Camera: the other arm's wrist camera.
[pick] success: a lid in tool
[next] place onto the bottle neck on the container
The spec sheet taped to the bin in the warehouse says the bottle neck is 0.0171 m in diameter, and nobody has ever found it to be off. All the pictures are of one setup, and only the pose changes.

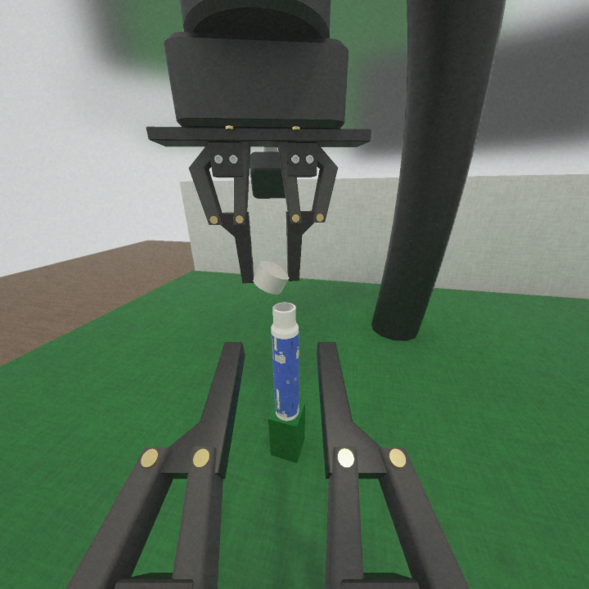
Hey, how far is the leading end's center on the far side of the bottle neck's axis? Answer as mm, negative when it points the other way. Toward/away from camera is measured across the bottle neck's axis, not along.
-0.3
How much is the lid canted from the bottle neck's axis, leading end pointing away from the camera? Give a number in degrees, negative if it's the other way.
7
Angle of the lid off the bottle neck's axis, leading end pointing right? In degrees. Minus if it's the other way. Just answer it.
-28
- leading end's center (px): (267, 285)
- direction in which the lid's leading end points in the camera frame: [-0.47, 0.78, 0.40]
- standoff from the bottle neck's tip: 18.0 mm

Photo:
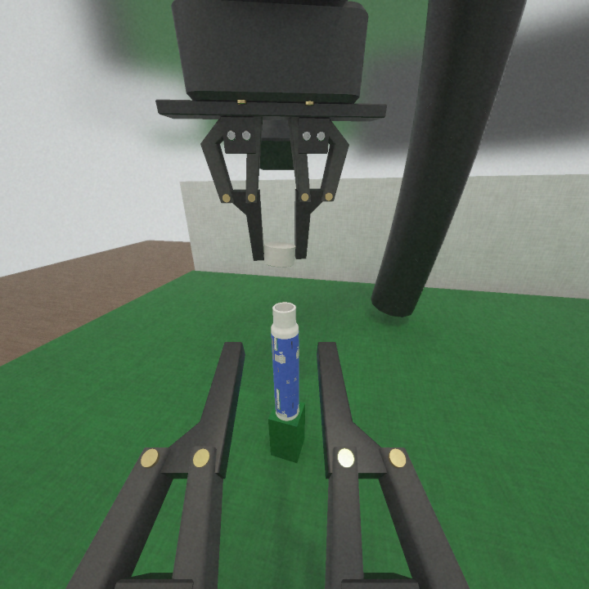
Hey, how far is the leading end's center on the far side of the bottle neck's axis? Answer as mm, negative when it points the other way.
10.0
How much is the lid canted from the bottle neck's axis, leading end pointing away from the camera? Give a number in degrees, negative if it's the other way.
0
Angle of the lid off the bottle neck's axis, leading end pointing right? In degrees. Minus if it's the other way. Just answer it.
-5
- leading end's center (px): (279, 262)
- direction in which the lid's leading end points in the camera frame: [-0.07, 0.92, 0.39]
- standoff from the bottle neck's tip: 30.9 mm

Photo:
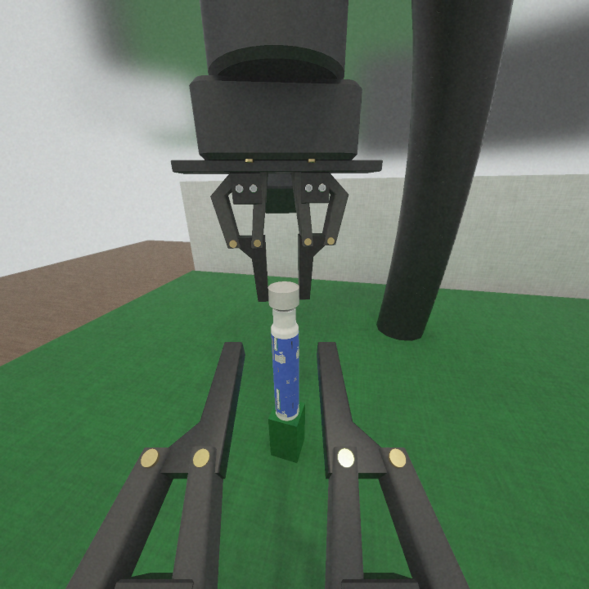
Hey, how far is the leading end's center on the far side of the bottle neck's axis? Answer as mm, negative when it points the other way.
0.0
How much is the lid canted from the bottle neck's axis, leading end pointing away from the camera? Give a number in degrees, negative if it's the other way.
0
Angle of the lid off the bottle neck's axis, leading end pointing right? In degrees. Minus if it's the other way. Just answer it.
0
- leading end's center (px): (284, 303)
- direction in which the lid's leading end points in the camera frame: [0.01, 0.92, 0.40]
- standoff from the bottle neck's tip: 3.0 mm

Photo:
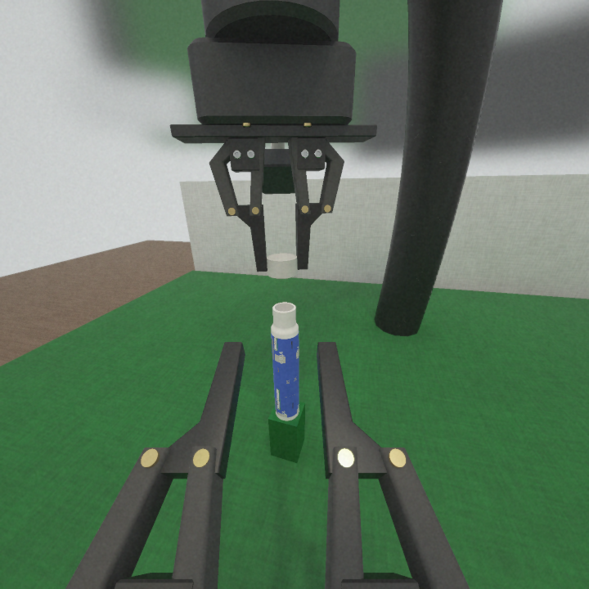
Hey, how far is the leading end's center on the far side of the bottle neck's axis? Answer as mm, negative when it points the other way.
11.8
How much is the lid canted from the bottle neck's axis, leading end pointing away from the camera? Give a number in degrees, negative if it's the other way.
0
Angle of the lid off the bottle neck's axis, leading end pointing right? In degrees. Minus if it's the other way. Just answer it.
1
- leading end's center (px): (282, 273)
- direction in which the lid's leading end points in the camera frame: [0.02, 0.92, 0.40]
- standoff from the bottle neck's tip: 21.7 mm

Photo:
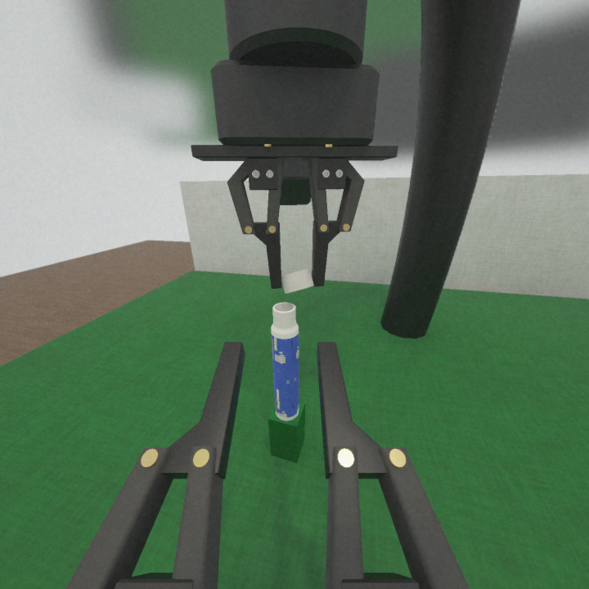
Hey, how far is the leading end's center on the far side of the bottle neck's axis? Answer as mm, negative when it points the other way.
4.6
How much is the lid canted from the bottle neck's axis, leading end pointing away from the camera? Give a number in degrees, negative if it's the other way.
-21
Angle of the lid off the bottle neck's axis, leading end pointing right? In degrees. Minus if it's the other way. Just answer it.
15
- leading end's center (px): (299, 289)
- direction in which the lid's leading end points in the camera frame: [0.27, 0.96, 0.04]
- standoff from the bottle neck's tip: 11.7 mm
